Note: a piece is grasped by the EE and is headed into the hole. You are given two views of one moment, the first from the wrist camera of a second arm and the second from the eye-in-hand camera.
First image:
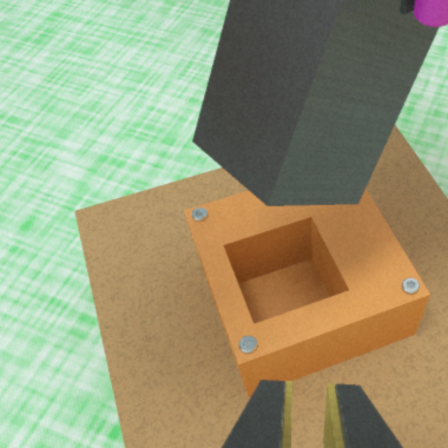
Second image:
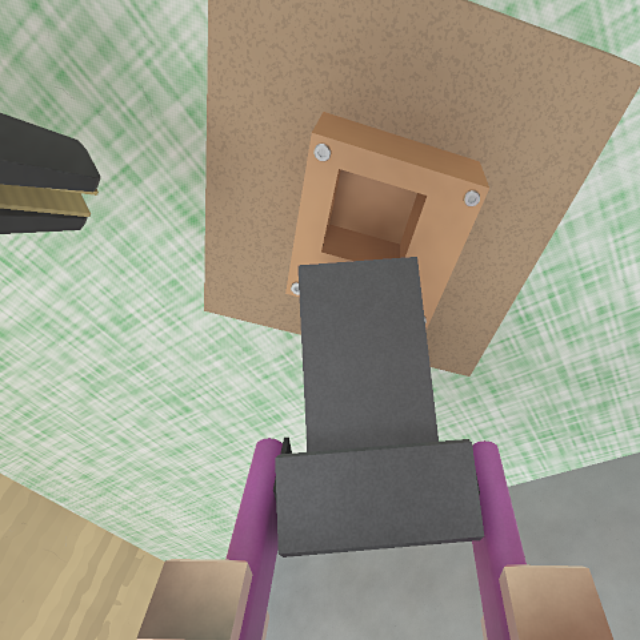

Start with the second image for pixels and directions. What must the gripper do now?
Swing the piece's rear end 12° left and 33° closer to the camera, pivoting on its tip. Twist it 15° clockwise, as seen from its rear end. Shift the piece 2 mm right and 1 mm farther from the camera. Then guide it straight in.
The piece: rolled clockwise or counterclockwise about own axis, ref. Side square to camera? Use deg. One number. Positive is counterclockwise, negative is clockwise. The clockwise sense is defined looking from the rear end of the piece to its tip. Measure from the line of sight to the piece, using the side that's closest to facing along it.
-1
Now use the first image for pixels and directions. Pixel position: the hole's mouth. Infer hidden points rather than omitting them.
(284, 267)
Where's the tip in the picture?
(276, 173)
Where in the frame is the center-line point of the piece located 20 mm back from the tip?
(300, 108)
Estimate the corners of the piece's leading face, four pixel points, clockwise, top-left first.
(191, 141), (284, 149), (358, 204), (267, 206)
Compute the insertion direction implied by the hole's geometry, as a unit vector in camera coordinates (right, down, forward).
[0.02, 0.52, 0.85]
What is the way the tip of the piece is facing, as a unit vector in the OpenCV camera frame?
[-0.35, 0.80, 0.48]
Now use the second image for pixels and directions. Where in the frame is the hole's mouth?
(371, 225)
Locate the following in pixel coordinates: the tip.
(358, 287)
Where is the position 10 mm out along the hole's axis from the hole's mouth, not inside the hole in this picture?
(370, 235)
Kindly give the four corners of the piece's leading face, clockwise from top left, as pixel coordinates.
(297, 265), (417, 256), (407, 304), (312, 311)
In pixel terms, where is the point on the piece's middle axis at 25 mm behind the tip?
(364, 355)
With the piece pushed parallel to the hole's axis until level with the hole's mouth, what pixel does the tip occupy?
(368, 223)
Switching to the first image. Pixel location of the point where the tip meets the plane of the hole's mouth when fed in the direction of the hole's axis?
(284, 270)
